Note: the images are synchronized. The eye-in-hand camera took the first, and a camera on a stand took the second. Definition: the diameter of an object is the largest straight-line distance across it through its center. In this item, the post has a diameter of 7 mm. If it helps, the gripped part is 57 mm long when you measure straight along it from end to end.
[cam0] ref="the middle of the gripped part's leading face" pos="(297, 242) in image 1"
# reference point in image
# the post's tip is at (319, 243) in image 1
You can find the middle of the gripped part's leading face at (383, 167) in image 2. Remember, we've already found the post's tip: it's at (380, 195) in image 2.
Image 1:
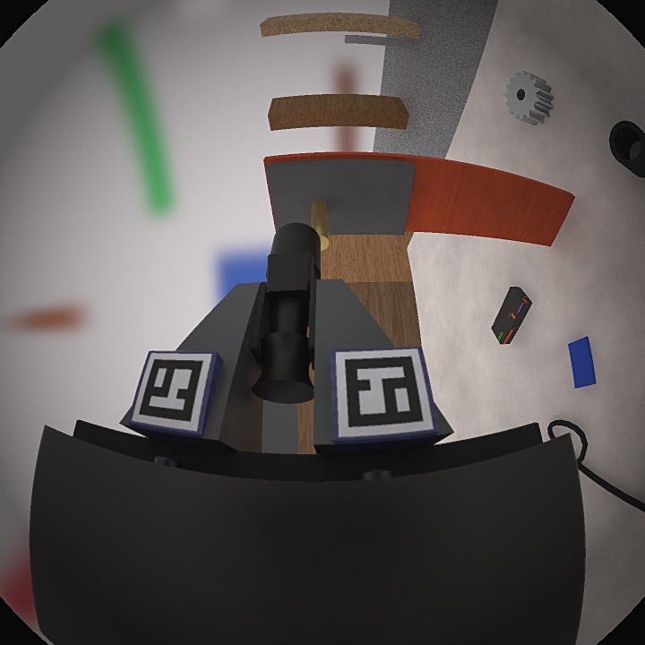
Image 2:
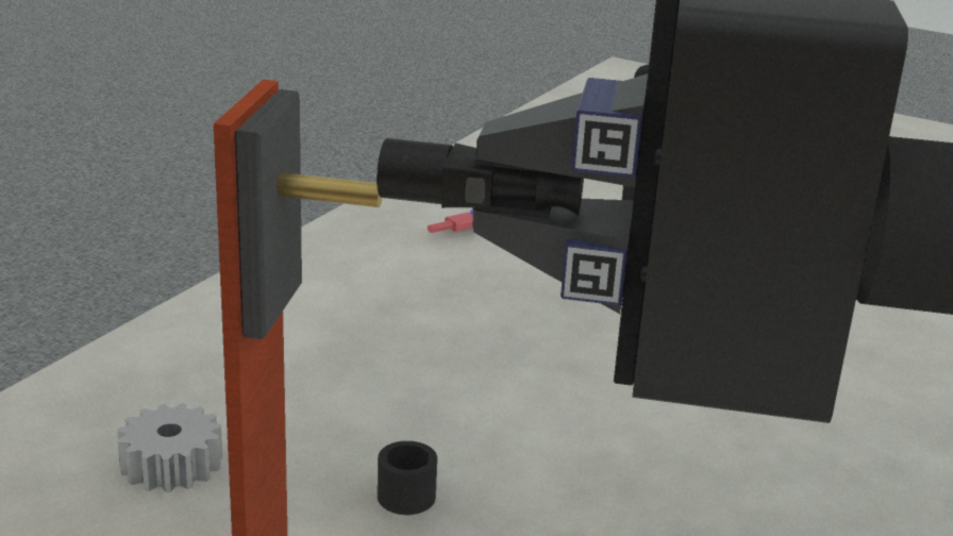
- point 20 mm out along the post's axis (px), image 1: (319, 280)
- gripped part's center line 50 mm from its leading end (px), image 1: (286, 367)
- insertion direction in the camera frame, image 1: [-0.01, -0.80, 0.60]
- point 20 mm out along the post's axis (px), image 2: (448, 203)
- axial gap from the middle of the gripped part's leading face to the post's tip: 1 mm
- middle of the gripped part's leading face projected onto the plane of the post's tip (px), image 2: (381, 167)
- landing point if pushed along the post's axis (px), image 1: (297, 241)
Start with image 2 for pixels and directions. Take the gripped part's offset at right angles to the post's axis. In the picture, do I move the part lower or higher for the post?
Move it lower in the picture.
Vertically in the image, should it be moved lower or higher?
Lower
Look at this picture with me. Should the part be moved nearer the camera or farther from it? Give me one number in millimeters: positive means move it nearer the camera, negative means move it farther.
-2 mm
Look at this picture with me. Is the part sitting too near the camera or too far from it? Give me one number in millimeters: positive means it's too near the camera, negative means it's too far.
+2 mm
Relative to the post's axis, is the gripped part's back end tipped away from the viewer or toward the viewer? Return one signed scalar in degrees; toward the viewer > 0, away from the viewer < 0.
0
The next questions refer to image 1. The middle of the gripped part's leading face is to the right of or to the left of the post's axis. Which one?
left
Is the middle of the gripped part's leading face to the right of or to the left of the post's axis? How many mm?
left, 8 mm
